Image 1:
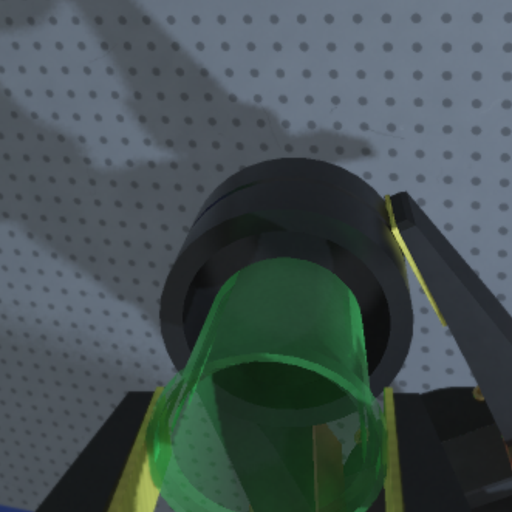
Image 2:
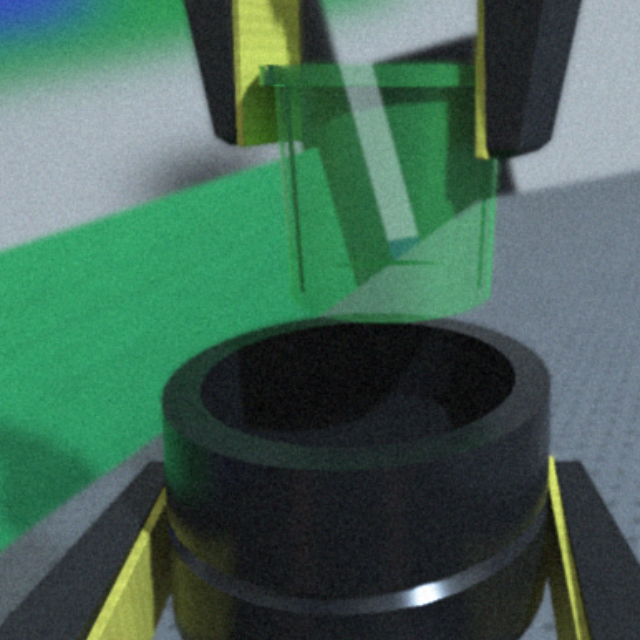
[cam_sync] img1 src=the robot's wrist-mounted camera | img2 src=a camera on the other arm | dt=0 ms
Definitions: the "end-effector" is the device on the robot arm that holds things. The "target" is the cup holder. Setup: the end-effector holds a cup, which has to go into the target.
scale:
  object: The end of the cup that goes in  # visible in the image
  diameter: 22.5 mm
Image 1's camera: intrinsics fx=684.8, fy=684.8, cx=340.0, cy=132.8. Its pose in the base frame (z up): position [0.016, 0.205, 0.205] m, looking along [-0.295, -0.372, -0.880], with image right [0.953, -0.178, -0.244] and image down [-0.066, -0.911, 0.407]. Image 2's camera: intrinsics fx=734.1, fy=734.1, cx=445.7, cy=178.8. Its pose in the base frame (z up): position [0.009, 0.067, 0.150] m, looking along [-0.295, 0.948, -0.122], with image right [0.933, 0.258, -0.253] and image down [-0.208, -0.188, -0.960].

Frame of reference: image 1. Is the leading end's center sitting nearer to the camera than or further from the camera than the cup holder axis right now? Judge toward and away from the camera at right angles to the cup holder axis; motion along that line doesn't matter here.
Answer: Nearer
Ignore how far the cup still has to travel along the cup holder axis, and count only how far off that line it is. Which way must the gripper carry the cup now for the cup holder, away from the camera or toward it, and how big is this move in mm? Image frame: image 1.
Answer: Away from the camera, 5 mm.
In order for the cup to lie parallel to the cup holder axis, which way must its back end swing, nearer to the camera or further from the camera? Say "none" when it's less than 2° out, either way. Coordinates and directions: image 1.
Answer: none
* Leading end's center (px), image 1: (286, 324)
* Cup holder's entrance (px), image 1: (286, 324)
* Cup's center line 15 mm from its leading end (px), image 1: (276, 393)
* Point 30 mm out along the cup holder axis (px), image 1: (264, 470)
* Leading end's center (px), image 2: (391, 290)
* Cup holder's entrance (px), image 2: (361, 371)
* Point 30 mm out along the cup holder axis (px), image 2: (357, 97)
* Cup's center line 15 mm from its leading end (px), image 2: (390, 160)
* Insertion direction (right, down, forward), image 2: [0.00, 0.99, 0.13]
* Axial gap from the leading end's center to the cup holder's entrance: 8 mm
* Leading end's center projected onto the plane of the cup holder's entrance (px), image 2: (392, 356)
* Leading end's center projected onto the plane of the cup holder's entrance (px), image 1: (290, 295)
